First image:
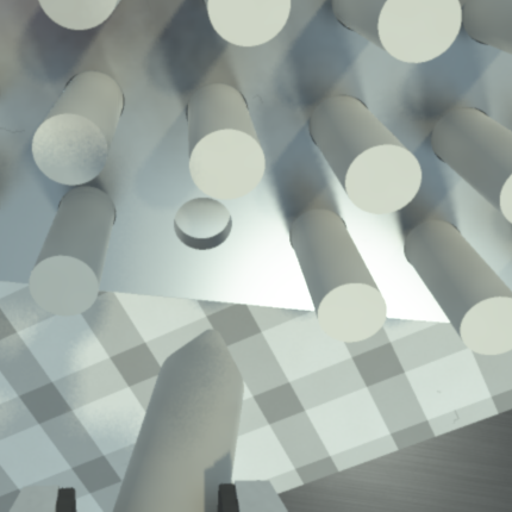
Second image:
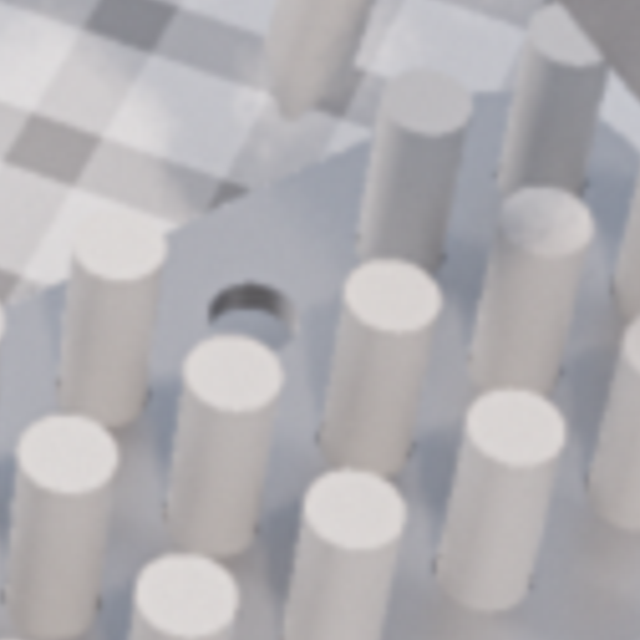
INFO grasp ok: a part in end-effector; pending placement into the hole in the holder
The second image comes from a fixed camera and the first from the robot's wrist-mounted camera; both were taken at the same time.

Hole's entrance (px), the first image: (202, 224)
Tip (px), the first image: (211, 337)
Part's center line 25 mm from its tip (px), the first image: (178, 478)
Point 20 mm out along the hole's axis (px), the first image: (206, 277)
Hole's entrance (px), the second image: (253, 317)
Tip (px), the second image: (288, 113)
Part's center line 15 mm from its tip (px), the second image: (320, 15)
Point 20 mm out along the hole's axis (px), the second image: (270, 208)
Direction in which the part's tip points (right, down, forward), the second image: [-0.19, 0.77, 0.61]
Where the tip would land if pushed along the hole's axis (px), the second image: (257, 321)
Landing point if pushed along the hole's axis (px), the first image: (203, 221)
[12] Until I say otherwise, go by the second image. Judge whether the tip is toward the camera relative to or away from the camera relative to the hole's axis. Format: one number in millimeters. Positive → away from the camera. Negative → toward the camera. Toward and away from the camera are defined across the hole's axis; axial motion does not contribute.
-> -0.5
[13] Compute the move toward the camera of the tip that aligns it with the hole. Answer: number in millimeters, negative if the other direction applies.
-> -0.5
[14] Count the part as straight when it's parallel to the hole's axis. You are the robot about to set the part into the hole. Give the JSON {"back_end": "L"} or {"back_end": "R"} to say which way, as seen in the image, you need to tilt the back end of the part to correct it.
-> {"back_end": "L"}
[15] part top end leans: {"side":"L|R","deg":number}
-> {"side":"R","deg":7}
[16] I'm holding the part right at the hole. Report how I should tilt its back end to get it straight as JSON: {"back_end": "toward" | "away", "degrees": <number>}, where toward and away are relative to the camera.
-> {"back_end": "toward", "degrees": 8}
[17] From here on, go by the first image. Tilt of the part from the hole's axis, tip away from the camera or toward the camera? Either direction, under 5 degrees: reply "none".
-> none
